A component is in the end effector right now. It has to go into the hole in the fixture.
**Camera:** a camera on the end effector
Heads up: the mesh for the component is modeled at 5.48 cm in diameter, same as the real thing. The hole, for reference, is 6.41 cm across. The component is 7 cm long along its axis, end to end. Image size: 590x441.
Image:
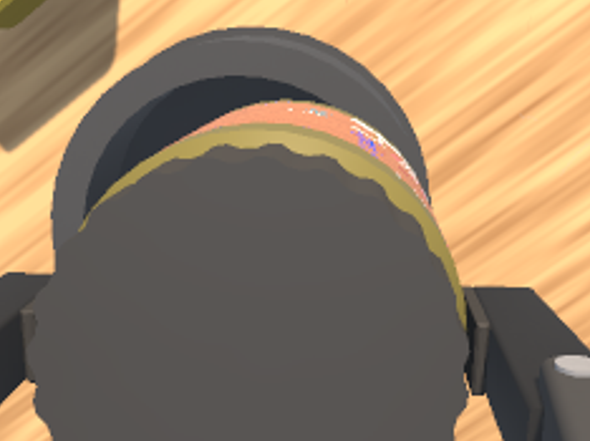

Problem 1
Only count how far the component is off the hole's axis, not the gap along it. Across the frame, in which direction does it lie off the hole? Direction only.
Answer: right
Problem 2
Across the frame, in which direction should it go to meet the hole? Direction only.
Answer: left
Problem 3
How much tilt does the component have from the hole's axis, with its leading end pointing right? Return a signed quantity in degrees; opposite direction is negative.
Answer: 1
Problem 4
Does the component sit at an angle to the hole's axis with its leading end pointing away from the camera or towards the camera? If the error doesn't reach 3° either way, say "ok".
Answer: ok
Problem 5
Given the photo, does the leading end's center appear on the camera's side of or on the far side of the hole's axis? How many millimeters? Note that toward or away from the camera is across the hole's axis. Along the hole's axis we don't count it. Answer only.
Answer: Camera's side, 3.9 mm
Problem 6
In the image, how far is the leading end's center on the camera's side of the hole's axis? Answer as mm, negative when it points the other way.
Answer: 3.9
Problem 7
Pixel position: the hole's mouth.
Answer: (242, 238)
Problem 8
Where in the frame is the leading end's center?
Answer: (291, 241)
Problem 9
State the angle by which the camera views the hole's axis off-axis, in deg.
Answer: 16°
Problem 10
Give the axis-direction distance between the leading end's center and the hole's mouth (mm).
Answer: 5.1 mm
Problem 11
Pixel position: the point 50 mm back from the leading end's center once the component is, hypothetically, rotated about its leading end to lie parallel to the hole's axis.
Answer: (271, 334)
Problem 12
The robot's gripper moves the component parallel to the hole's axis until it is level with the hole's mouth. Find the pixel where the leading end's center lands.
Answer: (293, 235)
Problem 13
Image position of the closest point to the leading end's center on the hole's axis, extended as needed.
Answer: (239, 245)
